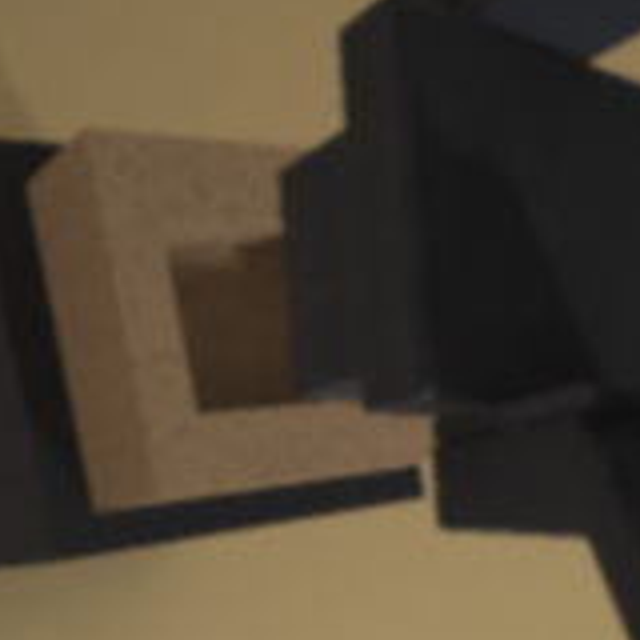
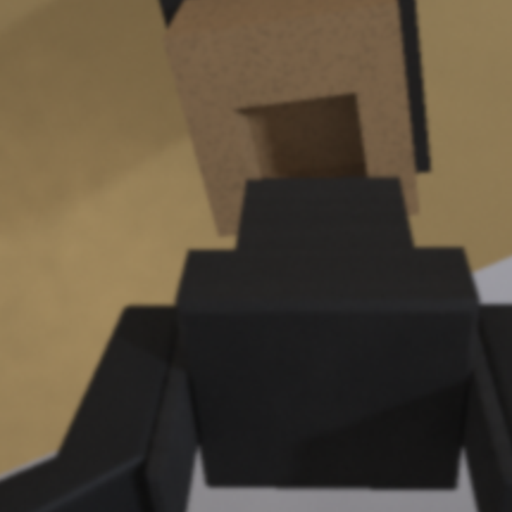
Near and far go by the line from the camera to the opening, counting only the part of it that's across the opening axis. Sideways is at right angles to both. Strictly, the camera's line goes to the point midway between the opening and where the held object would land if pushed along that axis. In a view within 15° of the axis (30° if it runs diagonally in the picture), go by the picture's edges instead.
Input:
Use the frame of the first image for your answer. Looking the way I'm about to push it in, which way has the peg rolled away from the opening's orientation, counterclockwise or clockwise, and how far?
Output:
Clockwise, 7°.
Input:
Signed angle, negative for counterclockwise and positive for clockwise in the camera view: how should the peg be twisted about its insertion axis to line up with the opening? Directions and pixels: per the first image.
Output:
-7°
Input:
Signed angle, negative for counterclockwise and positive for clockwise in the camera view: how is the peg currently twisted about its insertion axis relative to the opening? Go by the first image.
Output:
7°
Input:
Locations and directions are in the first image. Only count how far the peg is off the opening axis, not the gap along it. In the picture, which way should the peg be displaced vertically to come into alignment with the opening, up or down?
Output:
Up
